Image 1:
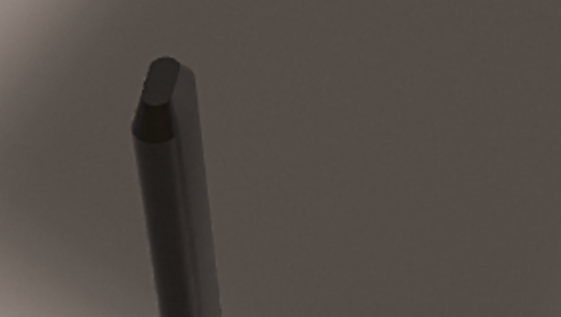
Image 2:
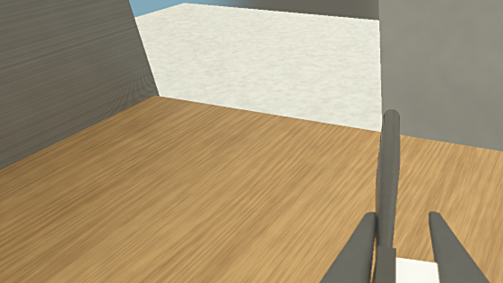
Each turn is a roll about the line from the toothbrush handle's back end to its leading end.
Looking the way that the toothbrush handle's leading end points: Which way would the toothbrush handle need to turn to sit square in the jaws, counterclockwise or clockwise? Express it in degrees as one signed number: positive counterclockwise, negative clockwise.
+10

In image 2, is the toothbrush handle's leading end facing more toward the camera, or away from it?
Away

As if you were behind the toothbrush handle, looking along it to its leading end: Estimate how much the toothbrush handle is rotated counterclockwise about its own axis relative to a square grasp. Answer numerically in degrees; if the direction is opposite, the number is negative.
-10

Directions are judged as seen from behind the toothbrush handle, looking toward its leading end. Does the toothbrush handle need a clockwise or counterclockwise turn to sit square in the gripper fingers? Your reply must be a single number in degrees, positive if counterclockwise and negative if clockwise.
+10
